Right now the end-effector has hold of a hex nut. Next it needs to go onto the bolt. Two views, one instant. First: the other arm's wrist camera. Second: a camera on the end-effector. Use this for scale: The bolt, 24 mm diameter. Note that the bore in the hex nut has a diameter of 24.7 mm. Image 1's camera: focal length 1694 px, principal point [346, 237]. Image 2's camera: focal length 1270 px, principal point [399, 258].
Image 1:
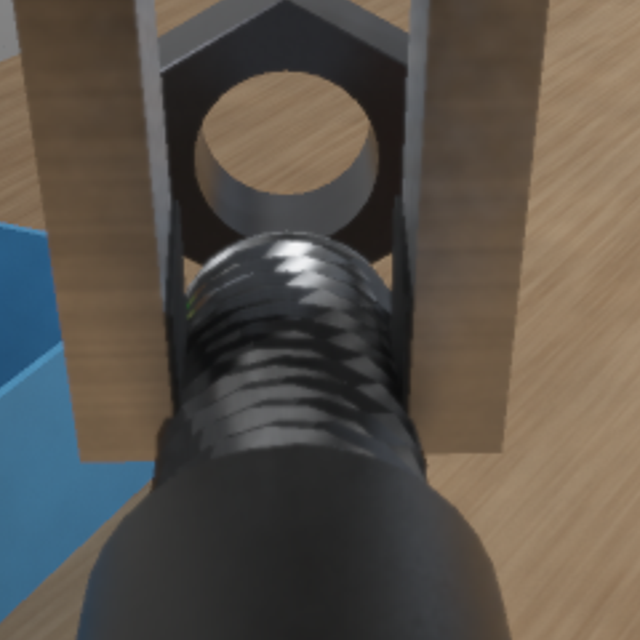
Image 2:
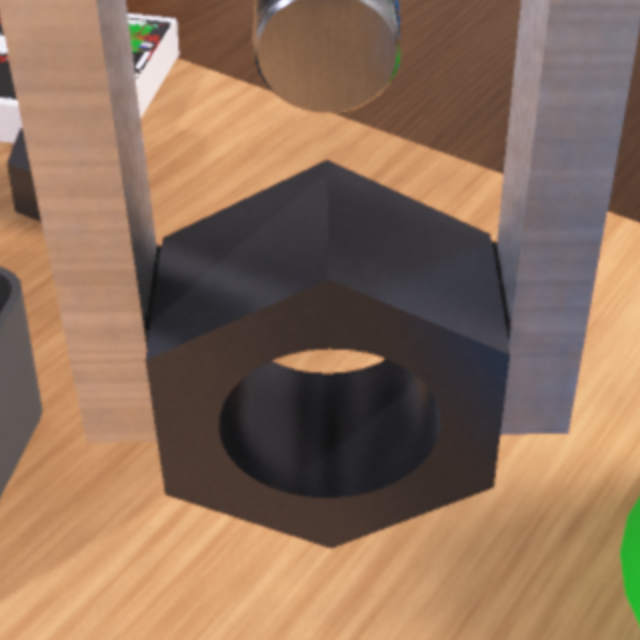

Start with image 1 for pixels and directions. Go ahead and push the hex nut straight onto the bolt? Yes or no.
Yes. It's lined up and straight, so guide it straight on.
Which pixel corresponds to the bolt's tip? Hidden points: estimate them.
[288, 333]
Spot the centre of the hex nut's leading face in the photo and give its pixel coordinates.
[286, 160]
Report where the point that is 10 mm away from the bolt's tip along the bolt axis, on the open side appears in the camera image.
[287, 295]
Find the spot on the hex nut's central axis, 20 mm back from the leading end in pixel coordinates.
[285, 115]
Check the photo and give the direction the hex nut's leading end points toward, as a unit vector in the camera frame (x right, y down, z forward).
[0.04, 0.36, -0.93]
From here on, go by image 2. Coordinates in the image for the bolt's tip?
[327, 54]
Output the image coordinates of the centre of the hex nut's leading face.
[328, 303]
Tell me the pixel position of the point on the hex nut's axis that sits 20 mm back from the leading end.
[330, 425]
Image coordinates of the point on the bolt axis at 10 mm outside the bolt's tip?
[327, 90]
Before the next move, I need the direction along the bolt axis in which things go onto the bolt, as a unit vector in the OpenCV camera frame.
[-0.05, -0.66, 0.75]
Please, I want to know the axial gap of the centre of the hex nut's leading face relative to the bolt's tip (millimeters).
56.7 mm
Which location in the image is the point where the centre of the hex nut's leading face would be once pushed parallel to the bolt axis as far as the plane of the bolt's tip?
[325, 56]
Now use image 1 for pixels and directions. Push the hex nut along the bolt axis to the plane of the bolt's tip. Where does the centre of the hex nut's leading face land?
[290, 335]
